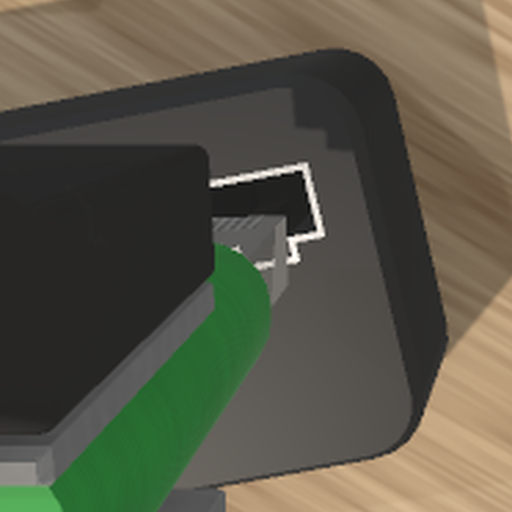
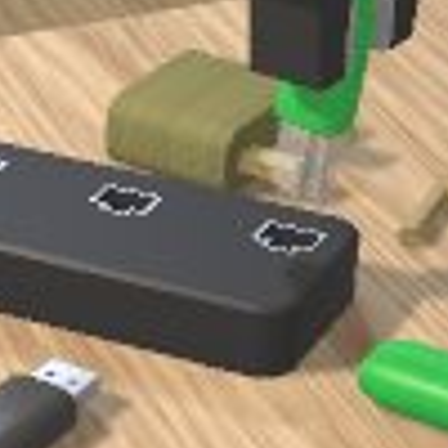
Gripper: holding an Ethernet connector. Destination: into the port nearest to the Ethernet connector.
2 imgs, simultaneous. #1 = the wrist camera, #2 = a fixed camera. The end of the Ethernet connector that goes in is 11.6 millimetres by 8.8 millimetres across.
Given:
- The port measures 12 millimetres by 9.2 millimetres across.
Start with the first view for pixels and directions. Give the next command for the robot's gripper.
Swing the Ethernet connector's rear end 4.6 degrees left and 3.6 degrees down in the image, pivoting on its tip. Turn it 11.0 degrees counterclockwise, as seen from its rear end. Move the Ethernet connector 1.6 mm left. Then push it straight in.
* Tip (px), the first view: x=224, y=251
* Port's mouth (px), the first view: x=255, y=211
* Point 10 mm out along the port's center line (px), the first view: x=217, y=246
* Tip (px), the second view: x=301, y=185
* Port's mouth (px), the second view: x=289, y=236
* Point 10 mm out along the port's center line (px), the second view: x=292, y=193
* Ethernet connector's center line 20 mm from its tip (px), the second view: x=319, y=96
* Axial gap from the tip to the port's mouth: 12.1 mm
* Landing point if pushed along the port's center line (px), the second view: x=296, y=237
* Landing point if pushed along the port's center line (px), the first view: x=270, y=207
